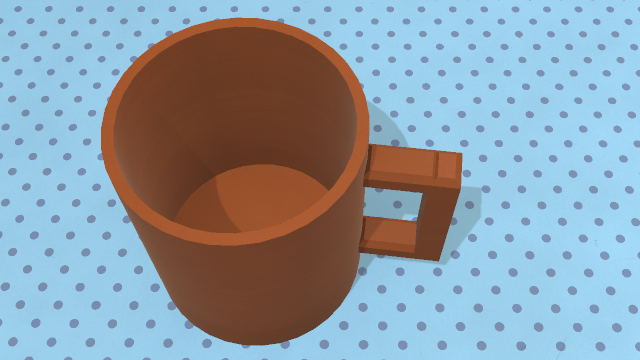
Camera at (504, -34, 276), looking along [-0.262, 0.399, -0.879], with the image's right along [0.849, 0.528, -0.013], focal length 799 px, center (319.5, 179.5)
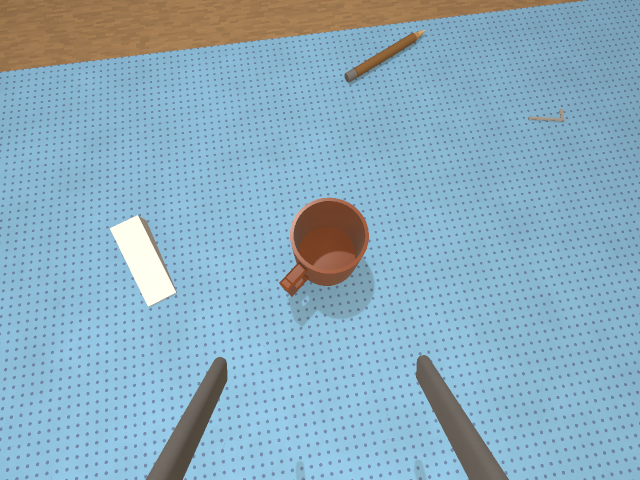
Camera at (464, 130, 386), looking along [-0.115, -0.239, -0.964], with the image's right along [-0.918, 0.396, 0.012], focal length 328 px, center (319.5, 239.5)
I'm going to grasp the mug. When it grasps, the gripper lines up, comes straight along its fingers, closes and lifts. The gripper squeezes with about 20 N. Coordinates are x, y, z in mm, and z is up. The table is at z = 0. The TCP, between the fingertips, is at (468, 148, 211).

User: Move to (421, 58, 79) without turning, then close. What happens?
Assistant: It's held firmly, and lifts cleanly.
